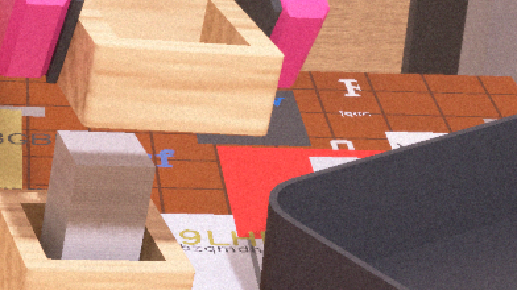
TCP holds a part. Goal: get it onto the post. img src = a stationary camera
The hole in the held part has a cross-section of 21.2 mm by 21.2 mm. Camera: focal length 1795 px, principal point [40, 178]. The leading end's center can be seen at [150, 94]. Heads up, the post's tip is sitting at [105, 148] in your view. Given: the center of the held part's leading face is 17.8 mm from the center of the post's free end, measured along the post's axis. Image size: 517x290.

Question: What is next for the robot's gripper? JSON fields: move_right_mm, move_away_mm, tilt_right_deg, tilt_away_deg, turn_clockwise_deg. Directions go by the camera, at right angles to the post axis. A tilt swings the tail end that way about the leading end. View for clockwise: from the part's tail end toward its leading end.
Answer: {"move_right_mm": -5.6, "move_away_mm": 17.1, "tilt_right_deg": -1, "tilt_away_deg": 0, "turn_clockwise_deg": 0}

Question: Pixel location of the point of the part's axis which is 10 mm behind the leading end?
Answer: [161, 35]

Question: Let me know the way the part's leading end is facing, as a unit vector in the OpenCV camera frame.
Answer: [-0.15, 0.90, 0.41]

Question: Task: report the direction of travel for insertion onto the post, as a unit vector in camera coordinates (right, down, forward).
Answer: [-0.14, 0.90, 0.41]

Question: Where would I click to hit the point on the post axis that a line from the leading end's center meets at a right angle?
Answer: [122, 51]
